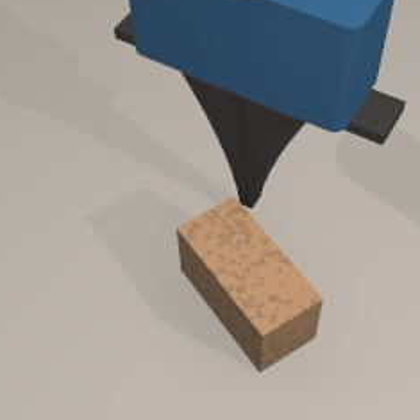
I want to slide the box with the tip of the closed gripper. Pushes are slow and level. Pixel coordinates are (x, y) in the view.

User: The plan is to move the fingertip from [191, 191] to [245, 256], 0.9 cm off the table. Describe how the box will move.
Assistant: It slides, and turns clockwise by about 15° (seen from above).
